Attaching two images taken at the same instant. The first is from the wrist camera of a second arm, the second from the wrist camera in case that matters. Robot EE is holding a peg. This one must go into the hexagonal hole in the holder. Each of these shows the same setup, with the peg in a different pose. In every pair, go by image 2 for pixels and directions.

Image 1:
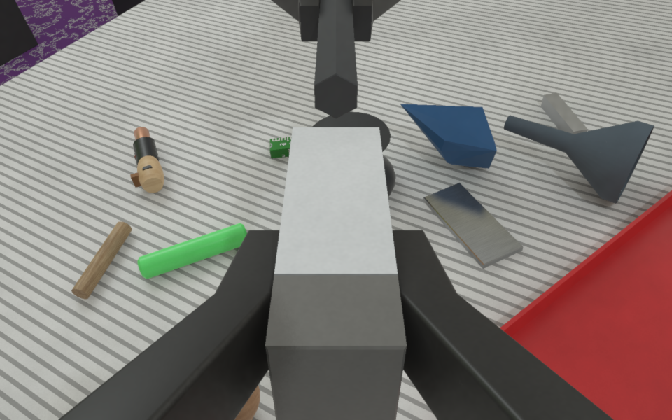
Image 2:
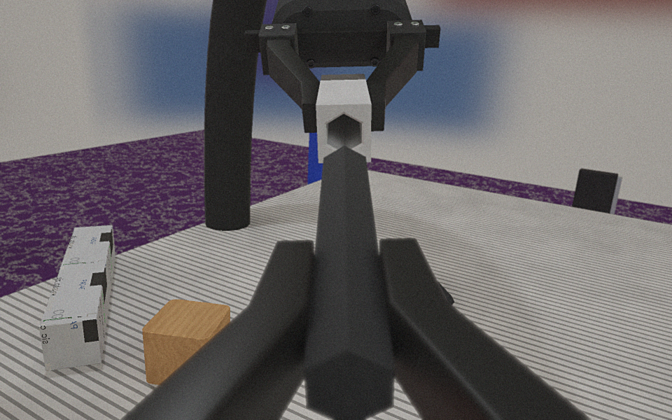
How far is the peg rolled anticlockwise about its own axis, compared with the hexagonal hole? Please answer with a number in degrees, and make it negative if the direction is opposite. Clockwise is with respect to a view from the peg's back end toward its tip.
0

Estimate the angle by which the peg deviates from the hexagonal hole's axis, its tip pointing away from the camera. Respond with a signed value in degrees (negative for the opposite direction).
0

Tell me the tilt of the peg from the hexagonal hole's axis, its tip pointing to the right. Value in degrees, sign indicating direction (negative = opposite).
0

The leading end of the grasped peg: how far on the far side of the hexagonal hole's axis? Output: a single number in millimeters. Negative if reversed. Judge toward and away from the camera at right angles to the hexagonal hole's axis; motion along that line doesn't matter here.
0.0

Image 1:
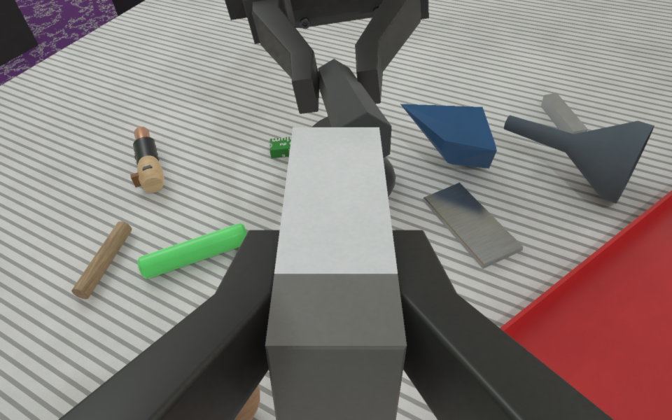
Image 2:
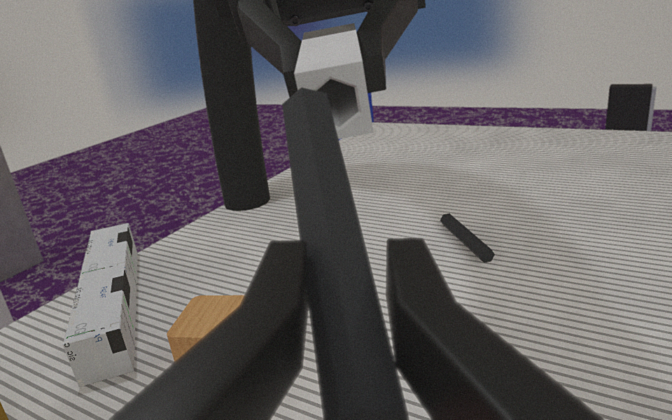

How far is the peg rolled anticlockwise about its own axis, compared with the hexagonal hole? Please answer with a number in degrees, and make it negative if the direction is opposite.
+1

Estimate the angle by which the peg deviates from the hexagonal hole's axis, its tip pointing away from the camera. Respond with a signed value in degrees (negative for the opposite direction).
-14

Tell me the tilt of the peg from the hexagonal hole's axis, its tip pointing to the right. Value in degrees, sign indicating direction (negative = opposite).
-9

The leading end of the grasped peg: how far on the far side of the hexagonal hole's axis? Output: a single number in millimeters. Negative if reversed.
-0.6

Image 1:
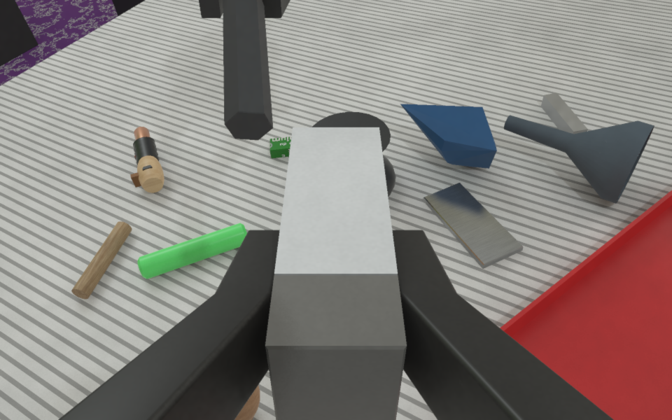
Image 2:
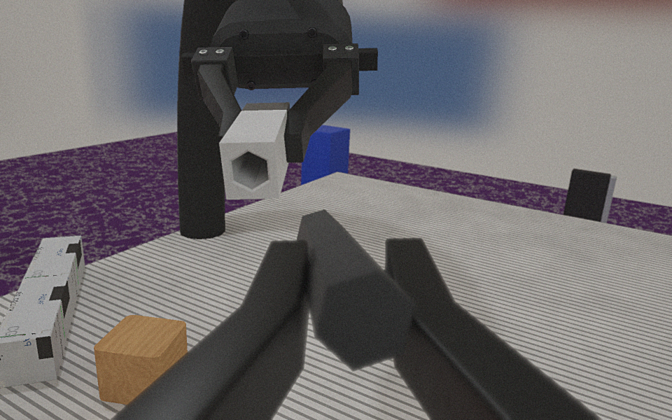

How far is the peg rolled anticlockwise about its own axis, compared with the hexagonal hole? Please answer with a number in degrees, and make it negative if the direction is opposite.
-16

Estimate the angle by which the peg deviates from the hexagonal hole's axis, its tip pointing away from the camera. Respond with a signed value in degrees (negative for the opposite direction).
+21

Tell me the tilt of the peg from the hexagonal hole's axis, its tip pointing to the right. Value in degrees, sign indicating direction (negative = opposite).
-1

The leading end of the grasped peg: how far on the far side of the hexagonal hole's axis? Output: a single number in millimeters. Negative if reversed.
+0.2

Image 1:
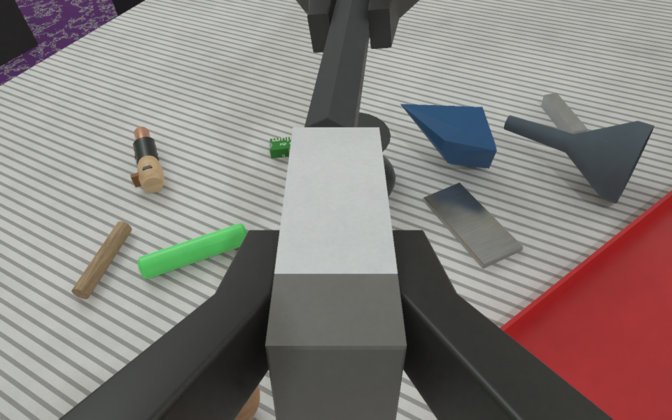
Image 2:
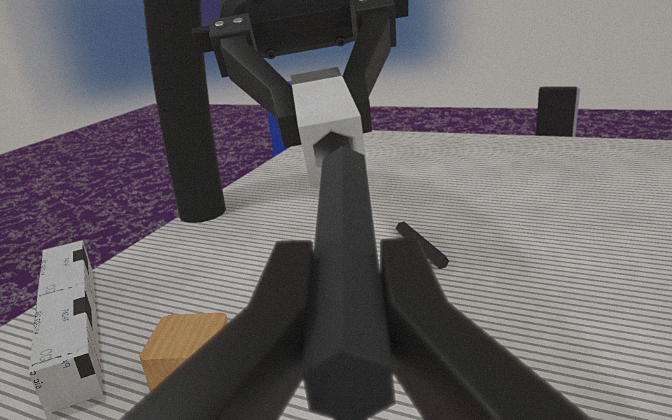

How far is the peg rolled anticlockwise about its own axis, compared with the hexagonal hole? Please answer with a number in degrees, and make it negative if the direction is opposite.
-2

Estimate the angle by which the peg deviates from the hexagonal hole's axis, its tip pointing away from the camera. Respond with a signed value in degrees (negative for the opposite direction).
+7

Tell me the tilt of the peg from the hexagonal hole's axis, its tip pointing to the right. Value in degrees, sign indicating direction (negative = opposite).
+6

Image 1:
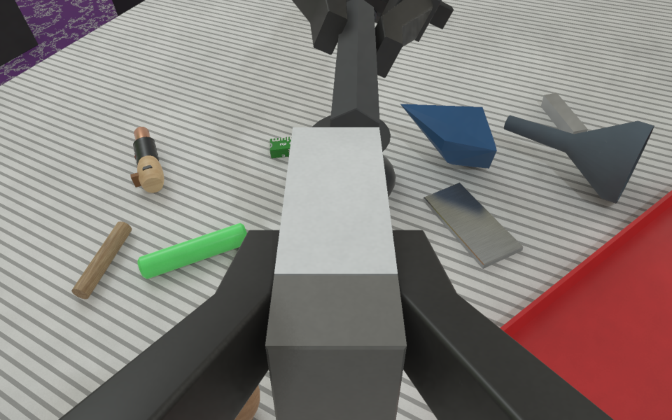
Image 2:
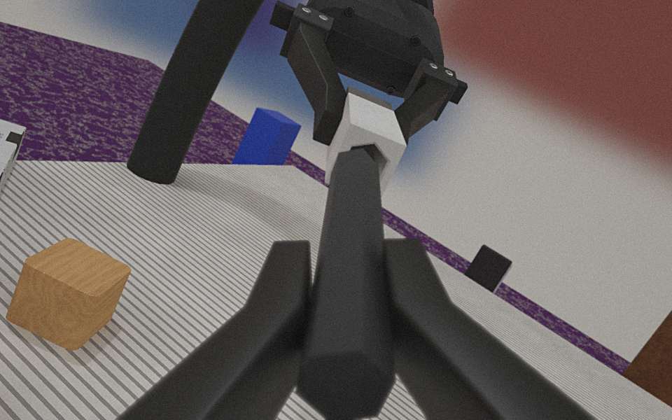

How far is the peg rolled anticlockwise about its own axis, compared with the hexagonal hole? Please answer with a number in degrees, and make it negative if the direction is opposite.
+4

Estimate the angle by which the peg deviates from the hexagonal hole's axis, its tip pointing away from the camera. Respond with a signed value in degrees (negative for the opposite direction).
+1

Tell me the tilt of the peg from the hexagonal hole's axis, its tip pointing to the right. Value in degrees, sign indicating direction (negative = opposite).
+2

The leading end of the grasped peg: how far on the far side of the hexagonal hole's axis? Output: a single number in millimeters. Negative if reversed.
-3.2
